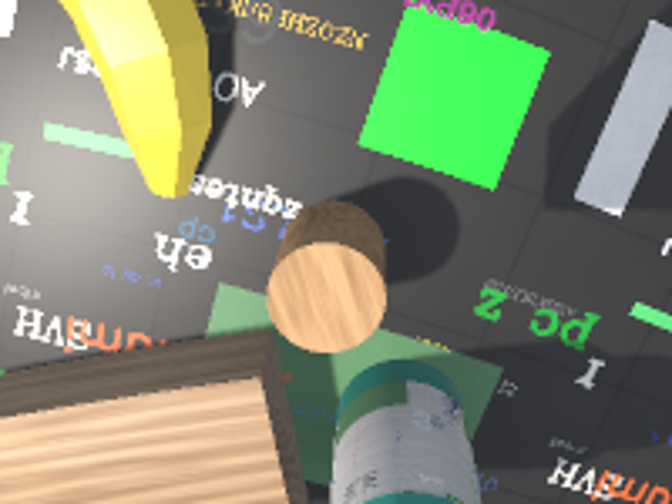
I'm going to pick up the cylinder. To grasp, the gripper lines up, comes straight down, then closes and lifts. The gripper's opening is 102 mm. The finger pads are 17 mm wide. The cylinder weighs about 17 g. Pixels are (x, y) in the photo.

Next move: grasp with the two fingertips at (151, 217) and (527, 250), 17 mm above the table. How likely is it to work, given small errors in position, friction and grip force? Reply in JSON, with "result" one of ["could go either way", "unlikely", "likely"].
{"result": "likely"}
